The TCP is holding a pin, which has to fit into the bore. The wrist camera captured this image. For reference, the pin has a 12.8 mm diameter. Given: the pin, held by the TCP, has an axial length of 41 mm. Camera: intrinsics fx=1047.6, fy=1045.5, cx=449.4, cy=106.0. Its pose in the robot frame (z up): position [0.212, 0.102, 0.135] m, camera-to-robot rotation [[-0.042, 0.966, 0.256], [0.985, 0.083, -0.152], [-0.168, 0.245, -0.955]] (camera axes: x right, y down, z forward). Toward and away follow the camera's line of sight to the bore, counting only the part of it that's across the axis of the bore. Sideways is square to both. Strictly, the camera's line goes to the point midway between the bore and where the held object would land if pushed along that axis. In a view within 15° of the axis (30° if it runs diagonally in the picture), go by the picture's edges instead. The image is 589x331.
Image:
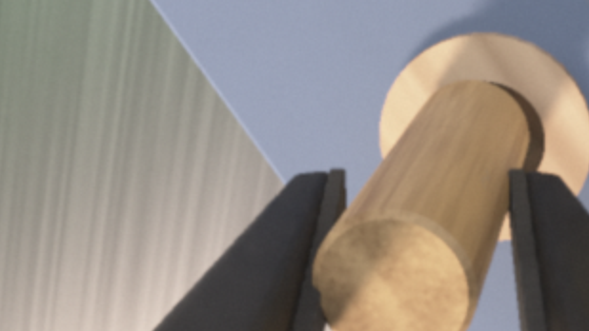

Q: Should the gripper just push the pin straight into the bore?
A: Not yet. Shift the pin 1.6 mm to the right. Then slide it straight in.
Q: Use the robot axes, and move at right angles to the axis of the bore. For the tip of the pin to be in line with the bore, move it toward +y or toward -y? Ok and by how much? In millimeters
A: 1.2 mm +y
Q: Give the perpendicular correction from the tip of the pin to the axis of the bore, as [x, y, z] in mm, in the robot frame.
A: [1.1, 1.2, 0.0]
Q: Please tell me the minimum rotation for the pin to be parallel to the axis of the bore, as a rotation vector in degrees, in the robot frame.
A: [0, -1, 0]
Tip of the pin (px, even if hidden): (472, 133)
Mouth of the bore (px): (484, 140)
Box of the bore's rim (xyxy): [424, 81, 545, 198]
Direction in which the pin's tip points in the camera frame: [0.17, -0.26, 0.95]
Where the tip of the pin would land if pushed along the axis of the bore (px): (474, 130)
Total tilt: 1.1°
